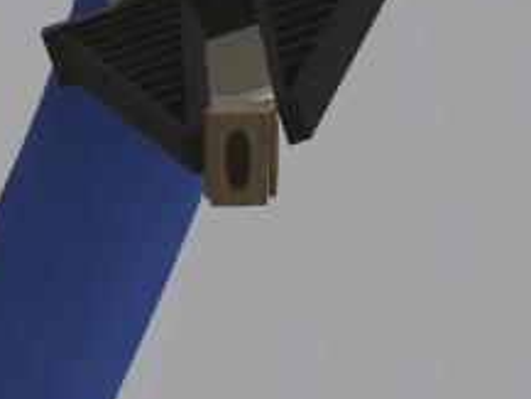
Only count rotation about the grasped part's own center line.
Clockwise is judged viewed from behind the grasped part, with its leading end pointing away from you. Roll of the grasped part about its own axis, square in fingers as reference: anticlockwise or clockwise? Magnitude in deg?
anticlockwise, 17 degrees

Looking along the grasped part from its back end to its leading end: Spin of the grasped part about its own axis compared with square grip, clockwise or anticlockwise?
anticlockwise
